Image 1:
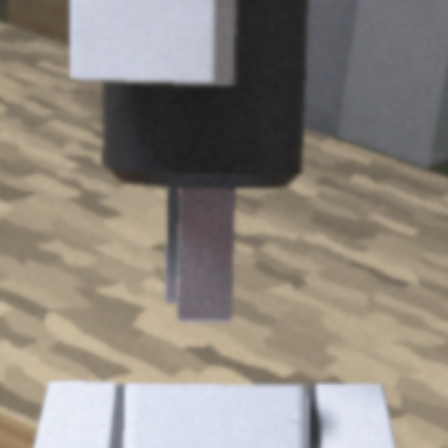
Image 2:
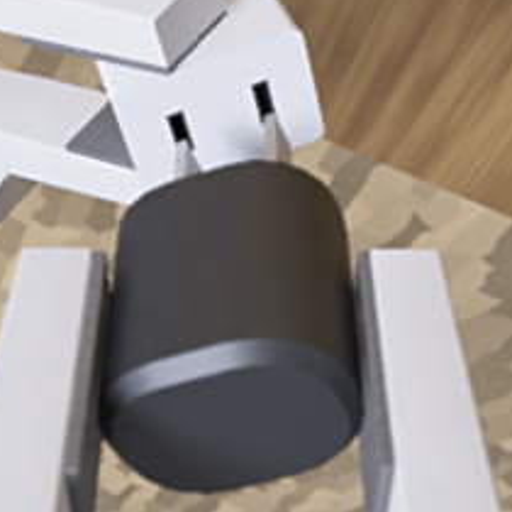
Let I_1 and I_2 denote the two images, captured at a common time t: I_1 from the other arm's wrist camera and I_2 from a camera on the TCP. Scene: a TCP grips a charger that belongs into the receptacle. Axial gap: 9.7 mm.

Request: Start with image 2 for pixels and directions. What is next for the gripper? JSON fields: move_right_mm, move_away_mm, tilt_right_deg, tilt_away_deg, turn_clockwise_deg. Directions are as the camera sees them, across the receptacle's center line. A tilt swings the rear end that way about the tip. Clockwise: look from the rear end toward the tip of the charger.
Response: {"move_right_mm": 0.2, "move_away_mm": 2.7, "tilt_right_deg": 17, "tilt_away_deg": 1, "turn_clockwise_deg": 9}
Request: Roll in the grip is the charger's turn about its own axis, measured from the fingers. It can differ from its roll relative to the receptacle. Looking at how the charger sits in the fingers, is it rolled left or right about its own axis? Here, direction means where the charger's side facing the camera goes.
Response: left
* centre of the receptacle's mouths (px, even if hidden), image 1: (217, 391)
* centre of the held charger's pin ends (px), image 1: (196, 311)
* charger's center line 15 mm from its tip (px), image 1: (199, 188)
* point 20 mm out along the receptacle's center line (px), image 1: (218, 229)
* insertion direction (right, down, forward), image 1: [0.00, 0.98, -0.19]
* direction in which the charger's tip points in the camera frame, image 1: [-0.03, 0.99, 0.11]
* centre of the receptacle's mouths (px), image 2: (222, 117)
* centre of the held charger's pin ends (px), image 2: (234, 143)
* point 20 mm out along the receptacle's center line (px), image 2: (264, 202)
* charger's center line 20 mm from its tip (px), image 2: (233, 252)
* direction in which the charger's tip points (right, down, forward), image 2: [-0.04, -0.62, 0.78]
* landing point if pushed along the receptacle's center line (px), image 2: (214, 104)
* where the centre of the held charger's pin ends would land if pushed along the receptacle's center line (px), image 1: (195, 391)
